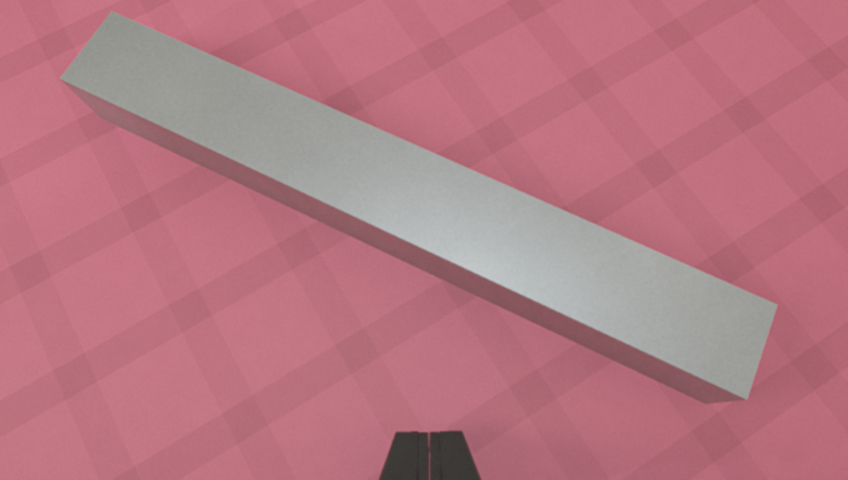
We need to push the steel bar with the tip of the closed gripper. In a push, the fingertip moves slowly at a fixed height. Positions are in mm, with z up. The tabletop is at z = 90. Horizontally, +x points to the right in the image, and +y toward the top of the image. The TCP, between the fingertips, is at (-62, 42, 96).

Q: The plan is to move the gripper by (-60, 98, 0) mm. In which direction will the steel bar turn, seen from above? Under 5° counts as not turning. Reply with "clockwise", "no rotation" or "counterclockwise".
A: clockwise
